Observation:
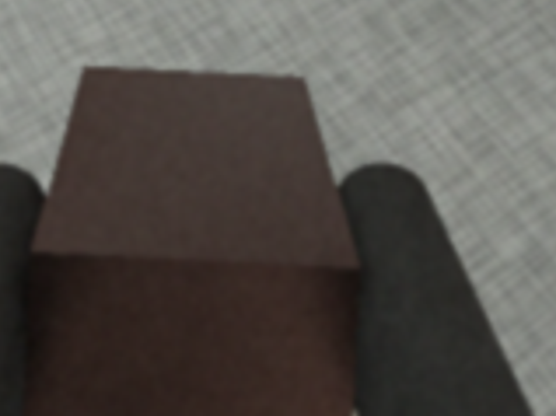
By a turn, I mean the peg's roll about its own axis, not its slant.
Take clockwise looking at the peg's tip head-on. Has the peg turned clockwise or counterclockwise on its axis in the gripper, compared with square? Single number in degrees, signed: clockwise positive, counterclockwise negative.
-3
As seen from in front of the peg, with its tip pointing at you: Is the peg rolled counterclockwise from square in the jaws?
Yes
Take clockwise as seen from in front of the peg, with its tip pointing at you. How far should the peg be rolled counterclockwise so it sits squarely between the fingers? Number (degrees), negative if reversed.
-3
